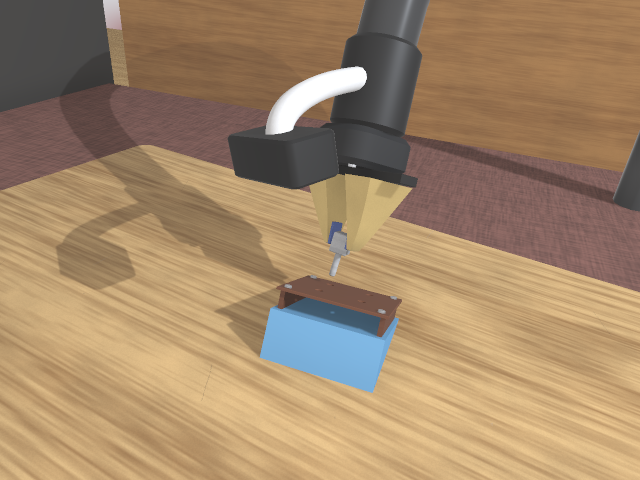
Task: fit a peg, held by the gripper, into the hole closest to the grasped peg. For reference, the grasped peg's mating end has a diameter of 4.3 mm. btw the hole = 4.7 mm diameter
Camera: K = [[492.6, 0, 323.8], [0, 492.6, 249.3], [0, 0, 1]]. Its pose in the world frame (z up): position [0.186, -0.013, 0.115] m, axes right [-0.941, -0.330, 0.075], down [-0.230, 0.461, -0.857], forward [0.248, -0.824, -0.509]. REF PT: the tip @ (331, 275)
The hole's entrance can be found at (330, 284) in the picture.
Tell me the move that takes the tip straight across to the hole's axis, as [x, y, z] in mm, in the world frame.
[-0.4, -0.6, -0.3]

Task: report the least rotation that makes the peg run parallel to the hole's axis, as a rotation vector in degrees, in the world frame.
[3, 6, 3]

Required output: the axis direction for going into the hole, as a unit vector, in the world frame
[0.00, 0.42, -0.91]

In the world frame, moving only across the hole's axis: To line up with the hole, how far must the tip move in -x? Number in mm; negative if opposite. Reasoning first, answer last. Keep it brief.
Move right ≈ 0.5 mm, along [-0.97, -0.20, -0.09]
Move away from the camera ≈ 0.5 mm, along [0.22, -0.88, -0.41]
x: 0.5 × -0.97 + 0.5 × 0.22 = -0.4 mm
Answer: 0.4

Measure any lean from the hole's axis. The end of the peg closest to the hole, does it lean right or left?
It leans left.

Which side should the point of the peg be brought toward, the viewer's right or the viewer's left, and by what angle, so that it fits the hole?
The viewer's right, 5°

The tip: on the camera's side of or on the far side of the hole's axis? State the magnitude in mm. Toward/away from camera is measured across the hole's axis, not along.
Can't tell exactly from this view: probably between 13.0 mm to the camera's side and 3.0 mm to the far side. A closer look or another angle would help.
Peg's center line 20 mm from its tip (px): (340, 248)
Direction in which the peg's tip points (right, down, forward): [-0.29, 0.94, 0.19]
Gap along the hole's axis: 6.3 mm
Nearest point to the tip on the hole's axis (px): (332, 275)
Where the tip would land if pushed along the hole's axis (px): (329, 284)
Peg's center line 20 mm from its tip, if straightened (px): (337, 247)
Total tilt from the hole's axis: 7 degrees
